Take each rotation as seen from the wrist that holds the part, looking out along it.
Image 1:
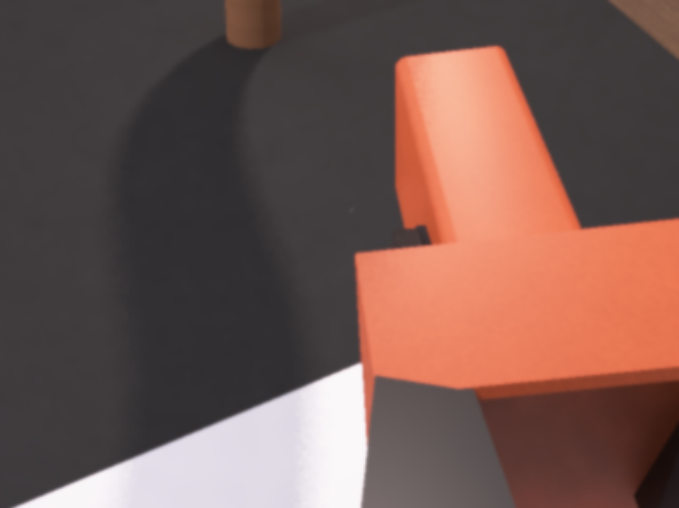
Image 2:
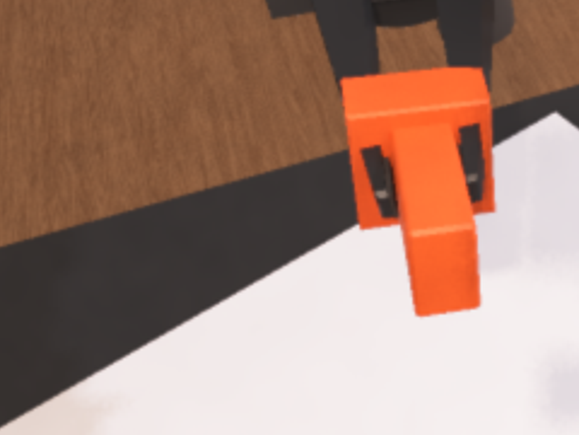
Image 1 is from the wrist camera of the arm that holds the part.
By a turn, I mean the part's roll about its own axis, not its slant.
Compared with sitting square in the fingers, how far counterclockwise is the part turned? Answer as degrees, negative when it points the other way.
+5.8
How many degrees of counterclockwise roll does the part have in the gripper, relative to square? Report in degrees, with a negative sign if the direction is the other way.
+5.8
